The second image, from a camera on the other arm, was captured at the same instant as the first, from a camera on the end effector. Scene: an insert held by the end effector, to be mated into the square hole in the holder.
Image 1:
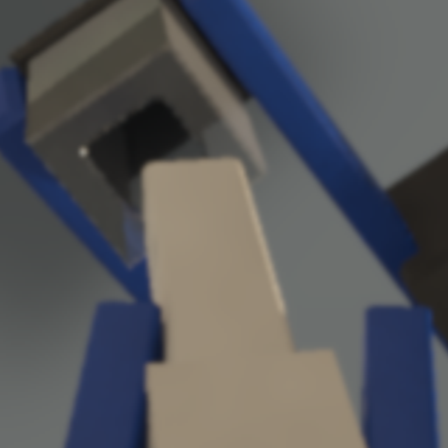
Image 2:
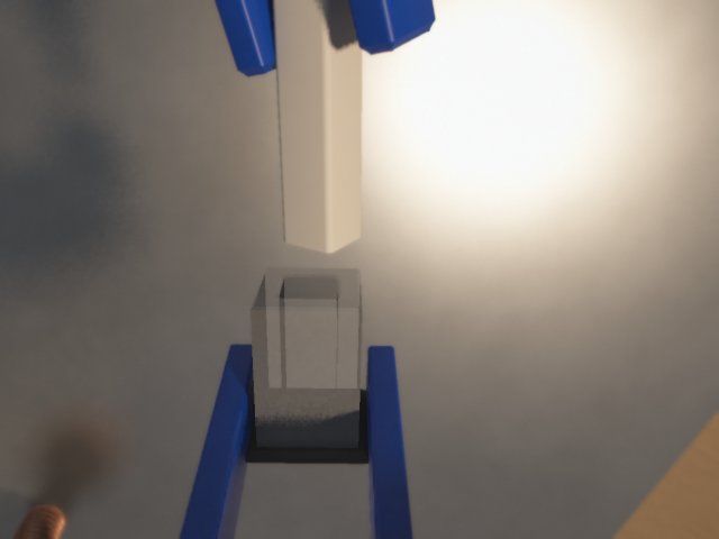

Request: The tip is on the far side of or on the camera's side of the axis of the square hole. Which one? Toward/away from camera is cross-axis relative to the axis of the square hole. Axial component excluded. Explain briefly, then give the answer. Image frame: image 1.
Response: Image 1: tip at [193, 205], square hole at [149, 159]
Image 2: tip at [322, 238], square hole at [309, 285]
Let g be the gap along the axis, d the offset away from image 1's camera, and s the offset to the right in image 1
s ≈ 2.9 mm
In image 1 it looks 4.3 mm out along the axis: 0.36 g + 0.93 d - 0.03 s = 4.3
In image 2 it looks 6.3 mm out along the axis: 0.92 g - 0.35 d - 0.19 s = 6.3
Solving: g = 8.1 mm, d = 1.6 mm
Final answer: far side

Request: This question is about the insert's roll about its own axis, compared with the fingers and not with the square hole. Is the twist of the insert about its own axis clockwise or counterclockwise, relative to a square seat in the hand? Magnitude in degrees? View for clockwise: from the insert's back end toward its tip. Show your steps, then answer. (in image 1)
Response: Across its tip, its midline runs from [144, 208] to [242, 202]
Square in the fingers, that would run from [144, 208] to [242, 202]
So it's rolled about 0°
Final answer: 0°

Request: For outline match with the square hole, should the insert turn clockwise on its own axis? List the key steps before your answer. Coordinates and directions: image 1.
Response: Across its tip, its midline runs from [144, 208] to [242, 202]
Matched to the square hole, that would run from [153, 232] to [233, 178]
So it's rolled about 33° clockwise
Final answer: no

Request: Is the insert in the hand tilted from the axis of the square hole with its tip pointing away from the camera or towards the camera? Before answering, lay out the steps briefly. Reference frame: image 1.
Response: If it were straight, the insert would be seen about 23° from end-on
It's seen about 26° from end-on
Its back end leans 26 - 23 = 3° away from the camera, so its tip points towards the camera
Final answer: towards
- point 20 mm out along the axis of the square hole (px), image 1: [164, 257]
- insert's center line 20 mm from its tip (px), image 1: [219, 328]
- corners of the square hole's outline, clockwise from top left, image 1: [81, 150], [160, 95], [215, 167], [137, 220]
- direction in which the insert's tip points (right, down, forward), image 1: [-0.17, -0.38, 0.91]
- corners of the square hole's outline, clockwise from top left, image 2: [284, 274], [338, 275], [337, 298], [278, 297]
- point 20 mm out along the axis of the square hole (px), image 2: [308, 145]
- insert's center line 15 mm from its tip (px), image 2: [320, 125]
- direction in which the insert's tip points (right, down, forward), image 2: [-0.01, 0.92, 0.40]
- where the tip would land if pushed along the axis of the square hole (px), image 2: [322, 293]
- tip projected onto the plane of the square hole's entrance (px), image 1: [185, 168]

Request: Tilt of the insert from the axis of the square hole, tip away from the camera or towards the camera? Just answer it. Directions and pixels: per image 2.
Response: away

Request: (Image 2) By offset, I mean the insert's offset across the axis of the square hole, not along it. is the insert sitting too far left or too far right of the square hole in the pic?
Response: too far right
